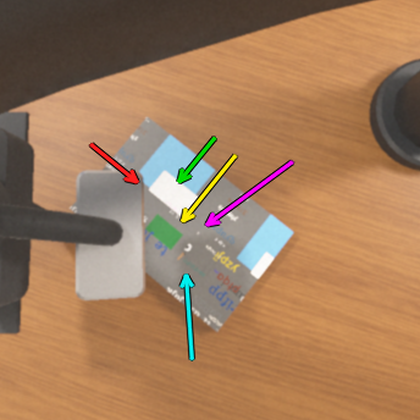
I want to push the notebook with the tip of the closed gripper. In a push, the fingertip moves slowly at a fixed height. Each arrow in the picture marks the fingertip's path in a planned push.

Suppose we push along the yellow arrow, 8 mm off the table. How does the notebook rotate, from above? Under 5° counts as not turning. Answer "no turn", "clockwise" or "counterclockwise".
no turn
